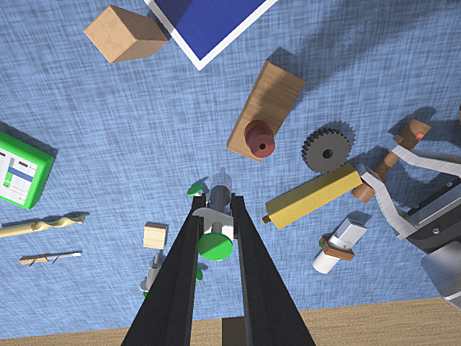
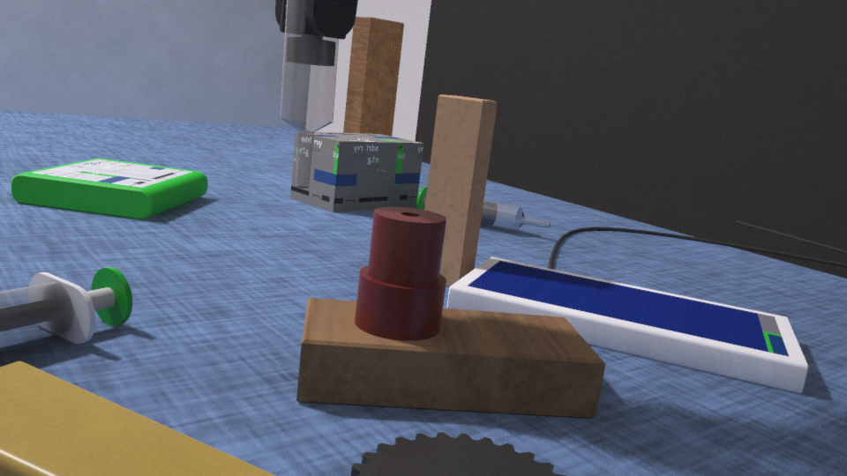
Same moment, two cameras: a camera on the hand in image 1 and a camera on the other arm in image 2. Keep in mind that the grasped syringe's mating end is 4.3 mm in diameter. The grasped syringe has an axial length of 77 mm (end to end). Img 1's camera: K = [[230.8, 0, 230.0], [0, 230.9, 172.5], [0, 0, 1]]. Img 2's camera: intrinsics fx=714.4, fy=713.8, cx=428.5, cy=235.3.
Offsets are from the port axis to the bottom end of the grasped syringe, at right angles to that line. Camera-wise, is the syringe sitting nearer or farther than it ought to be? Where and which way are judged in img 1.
farther

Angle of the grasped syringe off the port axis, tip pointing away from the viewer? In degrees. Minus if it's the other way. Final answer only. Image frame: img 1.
+1
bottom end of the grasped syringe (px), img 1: [223, 168]
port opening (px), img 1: [262, 146]
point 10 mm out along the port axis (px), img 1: [264, 152]
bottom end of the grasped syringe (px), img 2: [302, 187]
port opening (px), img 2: [410, 214]
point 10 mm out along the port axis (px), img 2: [414, 175]
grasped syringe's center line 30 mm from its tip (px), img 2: [309, 74]
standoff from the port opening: 0.9 mm
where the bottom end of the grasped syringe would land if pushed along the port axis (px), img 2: [302, 190]
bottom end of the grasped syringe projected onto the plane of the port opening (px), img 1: [223, 168]

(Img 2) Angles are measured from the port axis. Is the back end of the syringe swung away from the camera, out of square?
Yes

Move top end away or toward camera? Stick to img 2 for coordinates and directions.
toward
